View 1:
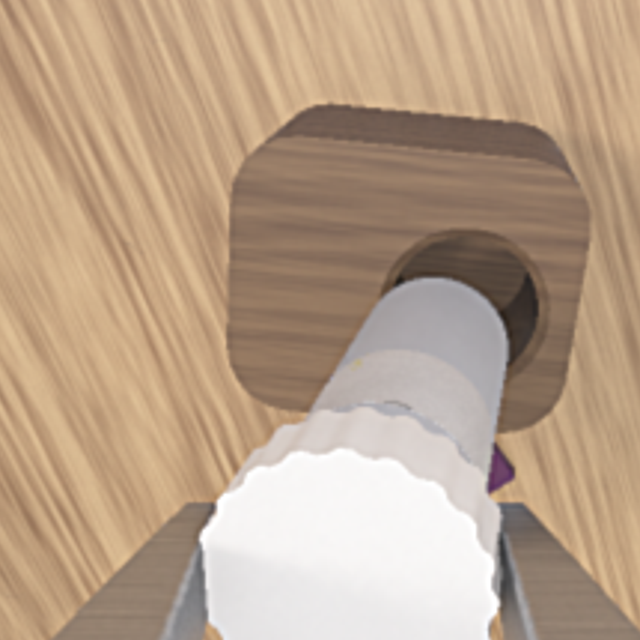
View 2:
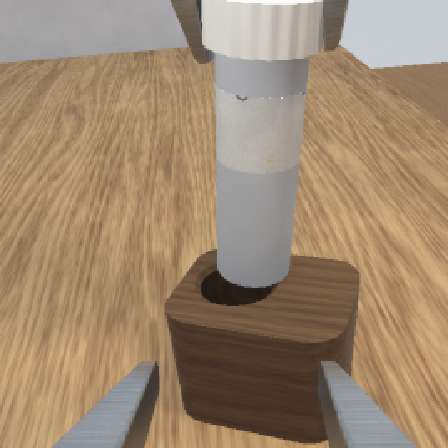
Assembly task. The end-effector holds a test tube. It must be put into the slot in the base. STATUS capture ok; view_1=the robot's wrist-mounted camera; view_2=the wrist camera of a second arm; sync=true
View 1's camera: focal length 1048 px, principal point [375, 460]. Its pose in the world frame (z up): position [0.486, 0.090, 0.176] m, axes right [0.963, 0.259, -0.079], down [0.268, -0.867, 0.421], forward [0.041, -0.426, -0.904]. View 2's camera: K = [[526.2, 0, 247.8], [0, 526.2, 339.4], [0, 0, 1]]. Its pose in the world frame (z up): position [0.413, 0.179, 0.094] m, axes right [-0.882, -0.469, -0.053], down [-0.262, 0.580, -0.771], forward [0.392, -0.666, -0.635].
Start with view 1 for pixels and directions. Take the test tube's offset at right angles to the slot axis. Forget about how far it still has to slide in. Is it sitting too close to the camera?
No

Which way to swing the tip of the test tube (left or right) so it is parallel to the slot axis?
Left

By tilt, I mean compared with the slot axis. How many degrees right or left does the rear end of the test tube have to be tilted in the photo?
5° right.

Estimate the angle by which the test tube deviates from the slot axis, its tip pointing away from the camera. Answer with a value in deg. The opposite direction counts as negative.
+1
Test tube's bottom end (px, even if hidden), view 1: [434, 348]
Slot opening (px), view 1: [463, 313]
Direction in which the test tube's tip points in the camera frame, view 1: [0.17, -0.40, 0.90]
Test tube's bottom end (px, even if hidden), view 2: [253, 268]
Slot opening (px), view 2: [236, 280]
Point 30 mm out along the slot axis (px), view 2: [231, 208]
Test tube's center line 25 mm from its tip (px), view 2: [255, 209]
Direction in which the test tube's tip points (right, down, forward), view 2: [-0.03, 0.75, 0.66]
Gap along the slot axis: 2 mm
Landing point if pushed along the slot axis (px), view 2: [253, 273]
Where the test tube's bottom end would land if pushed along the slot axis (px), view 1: [435, 344]

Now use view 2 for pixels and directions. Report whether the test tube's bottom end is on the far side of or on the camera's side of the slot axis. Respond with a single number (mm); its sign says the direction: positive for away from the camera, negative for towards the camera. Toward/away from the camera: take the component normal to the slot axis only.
+5
